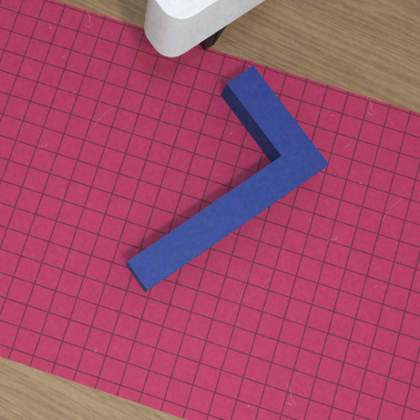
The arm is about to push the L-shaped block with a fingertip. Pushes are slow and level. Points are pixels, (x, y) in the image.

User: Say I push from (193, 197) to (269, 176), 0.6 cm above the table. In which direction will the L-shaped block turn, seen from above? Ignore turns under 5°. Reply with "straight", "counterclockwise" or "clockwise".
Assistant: straight

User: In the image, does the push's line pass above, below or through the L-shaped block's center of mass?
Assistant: Through it

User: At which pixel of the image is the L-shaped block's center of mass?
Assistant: (237, 185)

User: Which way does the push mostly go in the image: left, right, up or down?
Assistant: right
